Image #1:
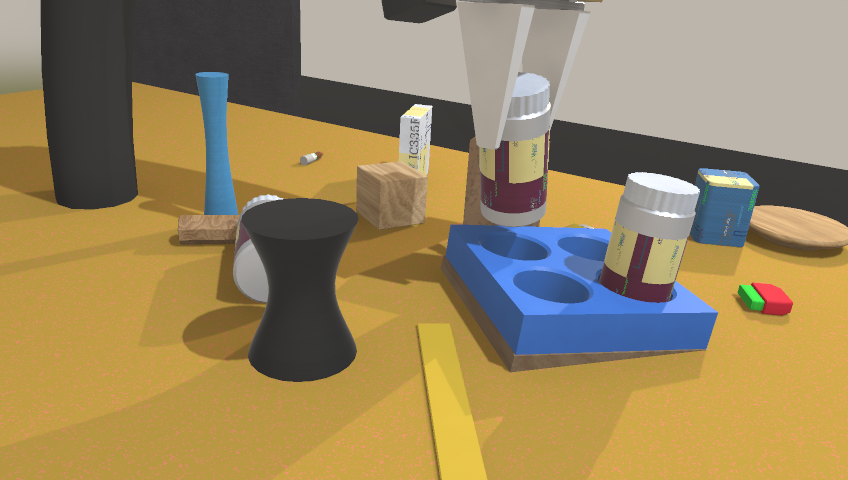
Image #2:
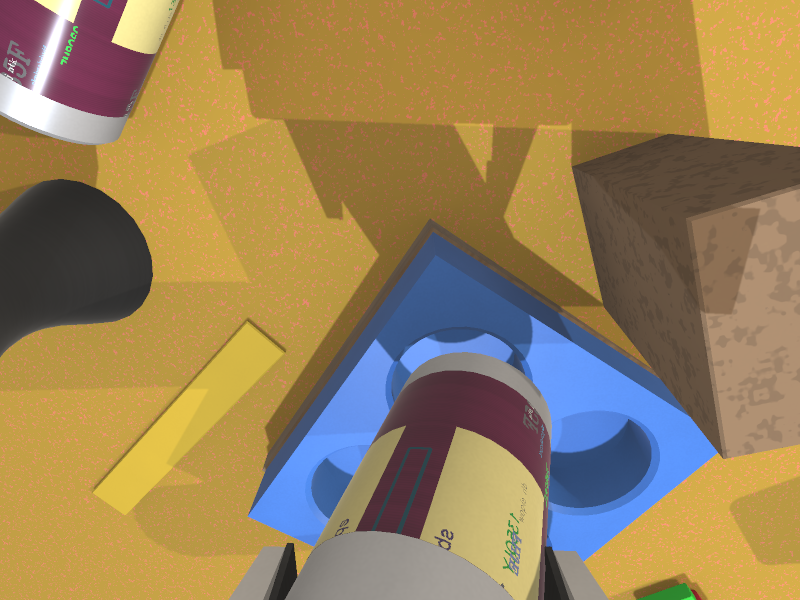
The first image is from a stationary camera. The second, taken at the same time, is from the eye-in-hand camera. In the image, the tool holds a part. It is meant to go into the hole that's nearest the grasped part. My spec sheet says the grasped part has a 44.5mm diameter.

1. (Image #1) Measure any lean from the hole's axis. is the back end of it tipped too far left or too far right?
left
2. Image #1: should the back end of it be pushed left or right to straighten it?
right
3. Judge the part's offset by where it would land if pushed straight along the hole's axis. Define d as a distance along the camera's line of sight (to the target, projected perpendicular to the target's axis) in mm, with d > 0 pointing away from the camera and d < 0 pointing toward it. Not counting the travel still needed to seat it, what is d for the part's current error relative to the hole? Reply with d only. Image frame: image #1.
5.8
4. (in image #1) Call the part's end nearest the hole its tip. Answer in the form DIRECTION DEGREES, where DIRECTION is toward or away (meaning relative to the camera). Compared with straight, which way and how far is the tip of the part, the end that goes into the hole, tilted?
away 14
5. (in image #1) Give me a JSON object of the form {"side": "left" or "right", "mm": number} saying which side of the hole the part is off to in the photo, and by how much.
{"side": "left", "mm": 5.4}
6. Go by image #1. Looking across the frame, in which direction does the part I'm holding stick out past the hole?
To the left.
